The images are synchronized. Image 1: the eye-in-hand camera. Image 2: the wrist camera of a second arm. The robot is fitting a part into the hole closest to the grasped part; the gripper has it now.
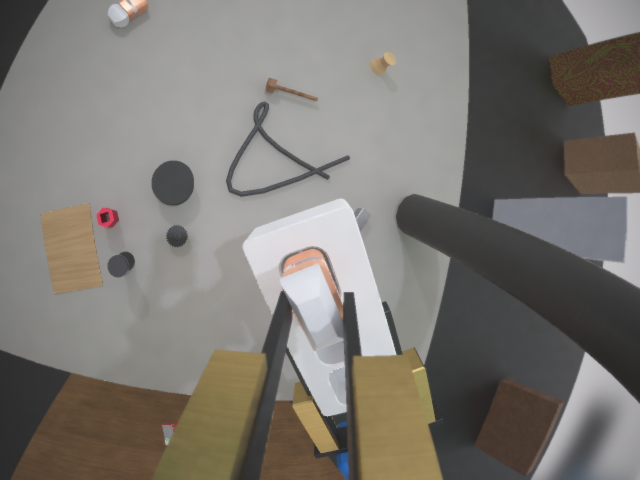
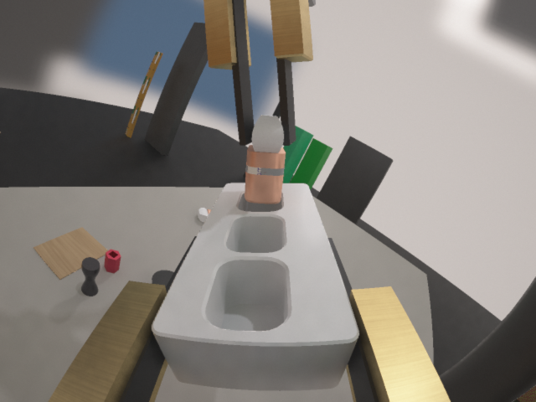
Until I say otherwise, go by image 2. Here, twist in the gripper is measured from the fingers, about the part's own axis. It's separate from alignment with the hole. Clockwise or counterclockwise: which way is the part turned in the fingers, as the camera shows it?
counterclockwise
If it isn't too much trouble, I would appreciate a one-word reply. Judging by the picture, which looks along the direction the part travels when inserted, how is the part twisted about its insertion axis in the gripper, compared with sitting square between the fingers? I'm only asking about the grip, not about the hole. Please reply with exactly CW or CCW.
CCW
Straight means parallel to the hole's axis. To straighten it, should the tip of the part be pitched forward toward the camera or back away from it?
The tip should be pitched back away from the camera.
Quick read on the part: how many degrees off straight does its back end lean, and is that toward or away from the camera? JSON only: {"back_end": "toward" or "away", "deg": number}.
{"back_end": "away", "deg": 2}
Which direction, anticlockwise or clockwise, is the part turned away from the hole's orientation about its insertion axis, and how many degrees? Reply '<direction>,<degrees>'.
anticlockwise,3
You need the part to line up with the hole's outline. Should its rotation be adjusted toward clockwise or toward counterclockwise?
It should be adjusted toward clockwise.
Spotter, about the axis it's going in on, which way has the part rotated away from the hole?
Counterclockwise
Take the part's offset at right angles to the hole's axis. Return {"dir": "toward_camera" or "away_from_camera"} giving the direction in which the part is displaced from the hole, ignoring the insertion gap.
{"dir": "away_from_camera"}
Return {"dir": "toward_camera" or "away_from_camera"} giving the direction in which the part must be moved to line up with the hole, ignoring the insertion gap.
{"dir": "toward_camera"}
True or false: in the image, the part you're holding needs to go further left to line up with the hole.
True
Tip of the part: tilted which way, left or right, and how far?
5° to the left
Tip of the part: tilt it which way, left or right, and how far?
5° to the right
